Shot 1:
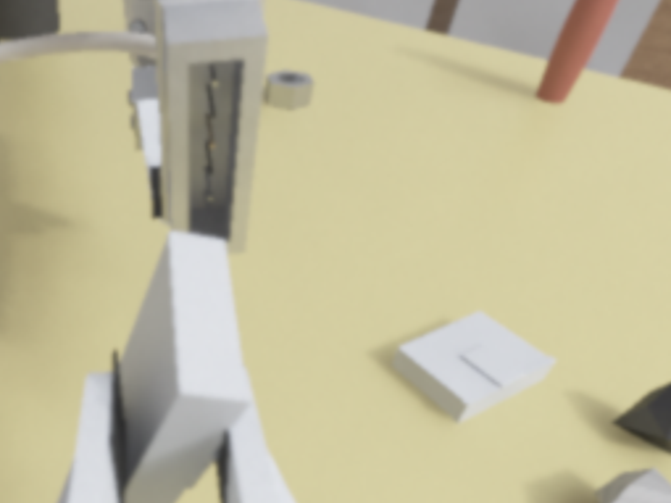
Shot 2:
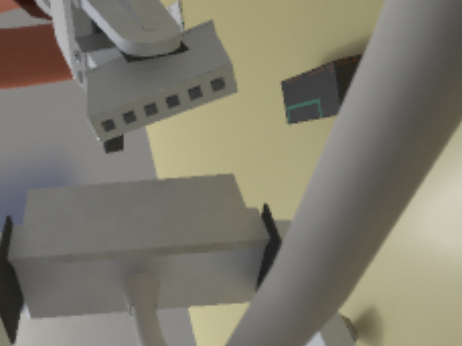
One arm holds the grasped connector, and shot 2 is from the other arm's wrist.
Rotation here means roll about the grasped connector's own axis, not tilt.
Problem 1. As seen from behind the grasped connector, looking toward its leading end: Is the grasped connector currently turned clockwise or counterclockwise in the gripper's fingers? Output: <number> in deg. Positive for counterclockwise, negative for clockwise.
-17.7
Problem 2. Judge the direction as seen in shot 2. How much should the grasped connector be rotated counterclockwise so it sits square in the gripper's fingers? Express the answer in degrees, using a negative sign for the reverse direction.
-17.7
